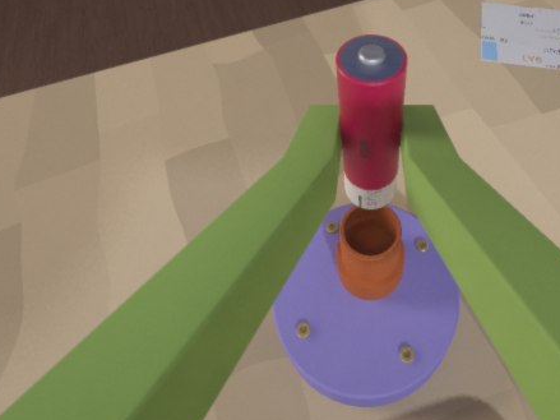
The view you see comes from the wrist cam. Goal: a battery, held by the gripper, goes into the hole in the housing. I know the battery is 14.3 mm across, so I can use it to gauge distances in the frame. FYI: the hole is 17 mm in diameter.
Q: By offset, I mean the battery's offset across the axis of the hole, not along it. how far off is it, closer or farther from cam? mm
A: farther, 1.0 mm
